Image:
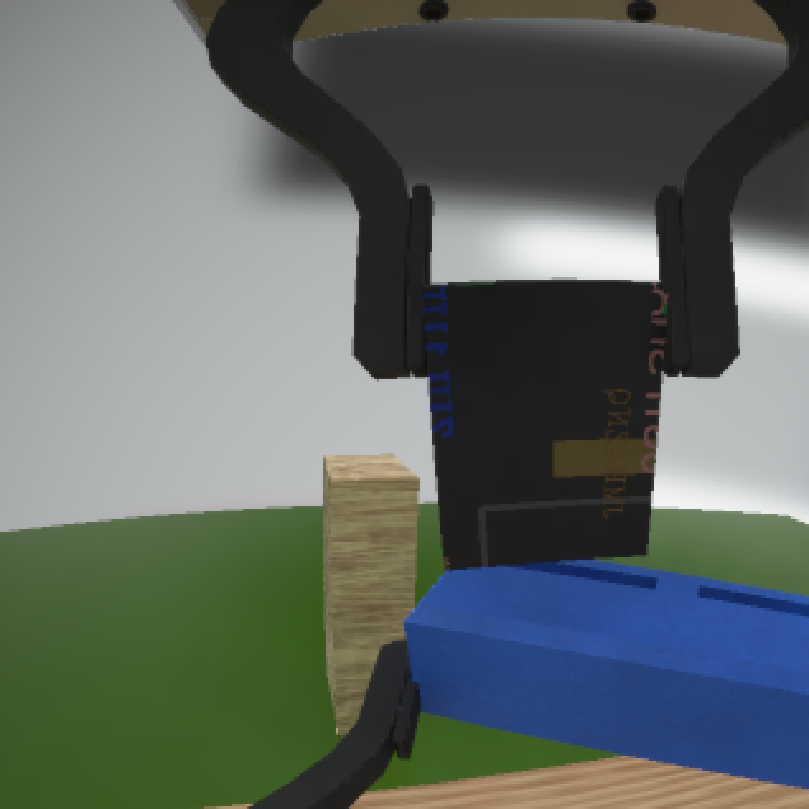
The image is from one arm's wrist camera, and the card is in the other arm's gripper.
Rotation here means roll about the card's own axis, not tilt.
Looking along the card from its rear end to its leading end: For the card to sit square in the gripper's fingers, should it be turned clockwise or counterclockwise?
Clockwise
